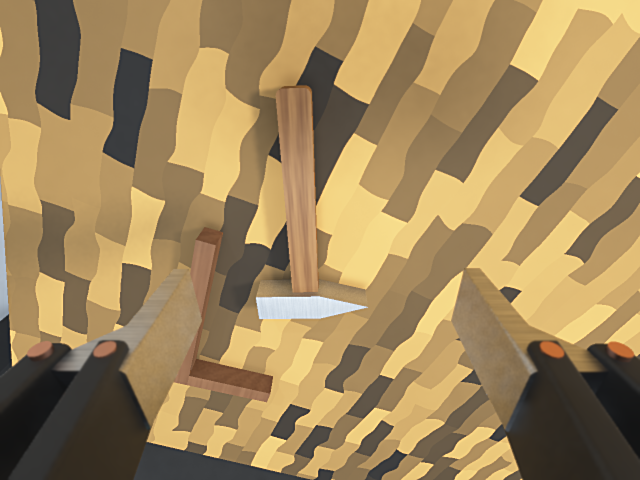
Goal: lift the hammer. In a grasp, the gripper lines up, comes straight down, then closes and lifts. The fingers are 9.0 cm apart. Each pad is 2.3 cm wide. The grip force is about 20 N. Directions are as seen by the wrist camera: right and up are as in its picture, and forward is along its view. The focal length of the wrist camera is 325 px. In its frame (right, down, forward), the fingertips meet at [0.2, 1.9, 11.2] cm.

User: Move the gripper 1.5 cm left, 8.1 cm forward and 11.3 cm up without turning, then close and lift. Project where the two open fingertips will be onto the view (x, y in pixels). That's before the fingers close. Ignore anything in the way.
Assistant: [223, 83] and [374, 81]

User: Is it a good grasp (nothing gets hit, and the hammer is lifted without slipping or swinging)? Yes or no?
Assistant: No
